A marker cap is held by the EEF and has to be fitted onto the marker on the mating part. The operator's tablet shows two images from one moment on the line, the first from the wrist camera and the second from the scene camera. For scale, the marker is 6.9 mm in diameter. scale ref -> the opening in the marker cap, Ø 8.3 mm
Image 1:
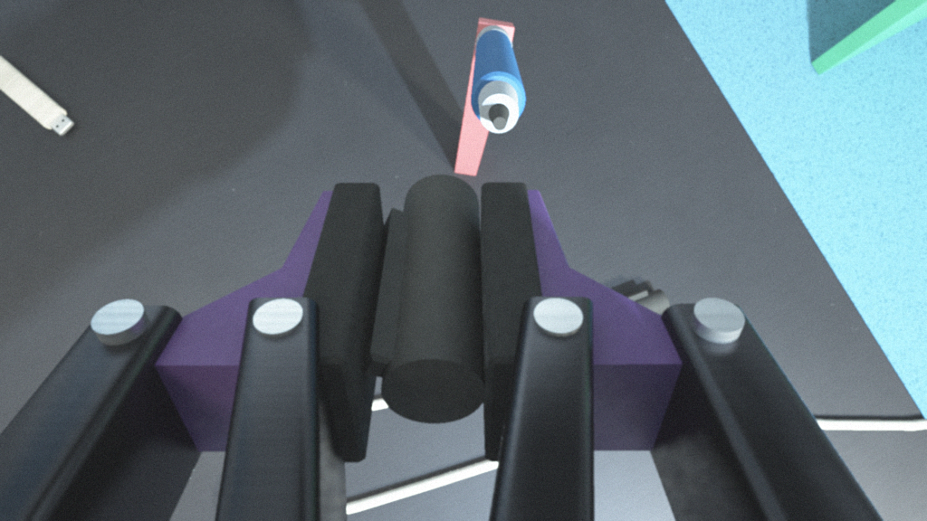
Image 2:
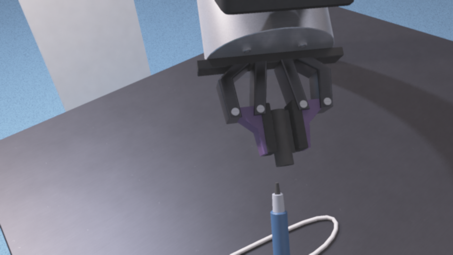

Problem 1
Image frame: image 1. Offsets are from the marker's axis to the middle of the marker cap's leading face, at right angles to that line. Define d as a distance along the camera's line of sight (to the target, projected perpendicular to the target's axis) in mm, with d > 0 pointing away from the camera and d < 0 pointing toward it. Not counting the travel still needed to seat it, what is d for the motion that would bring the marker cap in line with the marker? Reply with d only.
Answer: -10.8

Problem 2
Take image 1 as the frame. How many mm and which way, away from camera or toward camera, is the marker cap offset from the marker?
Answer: 10.8 mm away from the camera.

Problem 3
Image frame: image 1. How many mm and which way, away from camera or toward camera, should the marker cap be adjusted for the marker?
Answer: 10.8 mm toward the camera.

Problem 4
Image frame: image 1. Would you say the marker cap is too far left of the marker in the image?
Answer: Yes

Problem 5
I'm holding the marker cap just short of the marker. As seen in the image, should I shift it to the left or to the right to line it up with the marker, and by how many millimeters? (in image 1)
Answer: To the right, 7.8 mm

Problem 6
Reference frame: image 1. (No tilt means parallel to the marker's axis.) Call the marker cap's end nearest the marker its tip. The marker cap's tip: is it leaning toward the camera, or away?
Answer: toward

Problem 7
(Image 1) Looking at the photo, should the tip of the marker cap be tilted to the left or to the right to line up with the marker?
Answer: To the right.

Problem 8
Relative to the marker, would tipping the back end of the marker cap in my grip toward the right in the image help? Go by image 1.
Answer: No

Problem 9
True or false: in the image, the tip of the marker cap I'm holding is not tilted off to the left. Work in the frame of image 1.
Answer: False
